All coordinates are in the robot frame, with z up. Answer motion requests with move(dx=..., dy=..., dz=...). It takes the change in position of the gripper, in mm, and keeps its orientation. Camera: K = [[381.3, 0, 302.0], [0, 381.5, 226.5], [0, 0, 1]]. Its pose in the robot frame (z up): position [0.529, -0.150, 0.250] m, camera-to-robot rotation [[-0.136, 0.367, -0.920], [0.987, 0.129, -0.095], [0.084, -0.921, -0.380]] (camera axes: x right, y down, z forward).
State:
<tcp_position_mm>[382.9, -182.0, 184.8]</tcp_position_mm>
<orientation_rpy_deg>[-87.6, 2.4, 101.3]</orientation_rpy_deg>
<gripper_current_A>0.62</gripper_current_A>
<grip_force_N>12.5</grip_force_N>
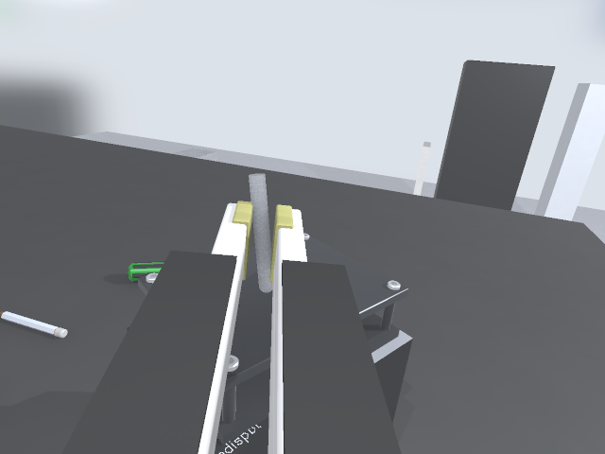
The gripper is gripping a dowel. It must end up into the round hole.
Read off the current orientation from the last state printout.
[-87.6, 2.4, 101.3]
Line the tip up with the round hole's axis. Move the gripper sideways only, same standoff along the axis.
move(dx=-14.0, dy=-3.1, dz=0.0)
